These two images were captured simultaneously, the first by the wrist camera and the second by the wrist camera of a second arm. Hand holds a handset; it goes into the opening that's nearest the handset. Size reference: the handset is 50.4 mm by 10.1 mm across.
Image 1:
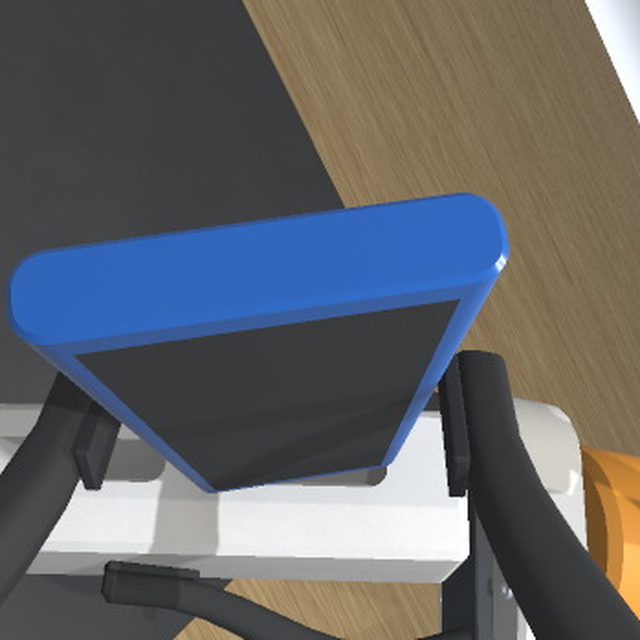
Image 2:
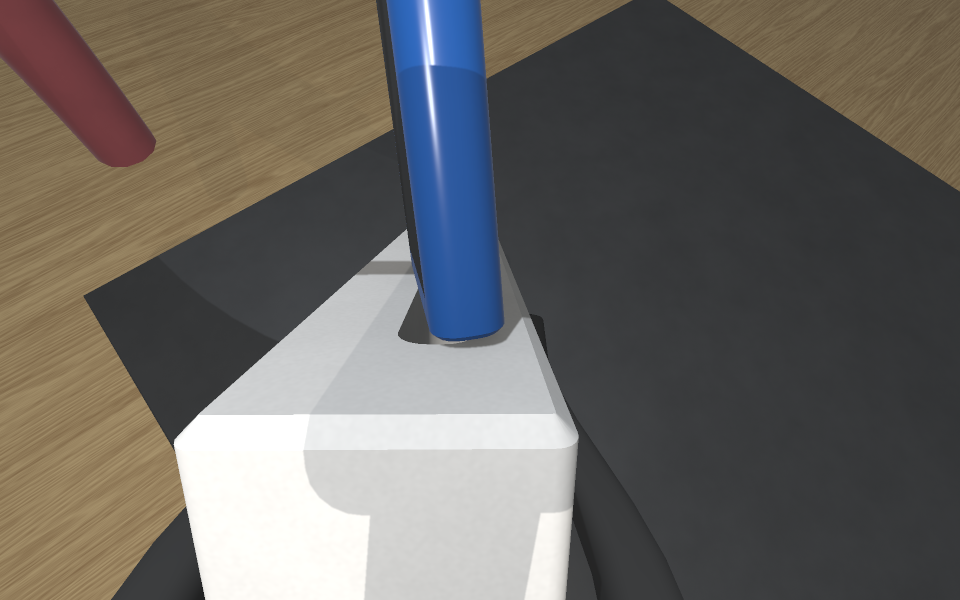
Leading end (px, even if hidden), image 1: [296, 460]
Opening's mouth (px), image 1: [284, 463]
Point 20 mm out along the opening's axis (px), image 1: [279, 442]
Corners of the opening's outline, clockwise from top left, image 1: [185, 440], [387, 444], [387, 487], [181, 482]
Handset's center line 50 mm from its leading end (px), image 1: [289, 421]
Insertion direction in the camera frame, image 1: [0.02, 0.39, 0.92]
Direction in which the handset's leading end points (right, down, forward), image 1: [-0.01, 0.30, 0.96]
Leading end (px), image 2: [447, 290]
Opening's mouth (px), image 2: [445, 293]
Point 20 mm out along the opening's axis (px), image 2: [444, 181]
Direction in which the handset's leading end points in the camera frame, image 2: [0.08, 0.95, 0.30]
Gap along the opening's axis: 0.0014 m
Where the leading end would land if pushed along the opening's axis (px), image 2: [447, 297]
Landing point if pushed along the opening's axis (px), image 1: [296, 461]
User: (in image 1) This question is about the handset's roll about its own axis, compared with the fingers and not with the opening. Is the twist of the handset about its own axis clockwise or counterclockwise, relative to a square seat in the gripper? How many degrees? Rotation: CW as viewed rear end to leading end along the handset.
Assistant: Counterclockwise, 10°
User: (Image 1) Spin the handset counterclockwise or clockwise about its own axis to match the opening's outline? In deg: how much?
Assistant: Clockwise, 10°
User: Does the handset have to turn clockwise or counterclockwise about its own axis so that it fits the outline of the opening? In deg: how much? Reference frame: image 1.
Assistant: Clockwise, 10°
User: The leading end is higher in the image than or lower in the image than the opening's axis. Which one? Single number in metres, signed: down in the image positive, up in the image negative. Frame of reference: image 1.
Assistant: -0.0004
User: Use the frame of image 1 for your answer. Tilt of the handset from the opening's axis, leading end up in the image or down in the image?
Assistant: Up
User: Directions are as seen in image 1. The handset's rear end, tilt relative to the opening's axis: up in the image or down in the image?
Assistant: Down
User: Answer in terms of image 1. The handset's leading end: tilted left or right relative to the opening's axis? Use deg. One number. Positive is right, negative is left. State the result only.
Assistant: -1
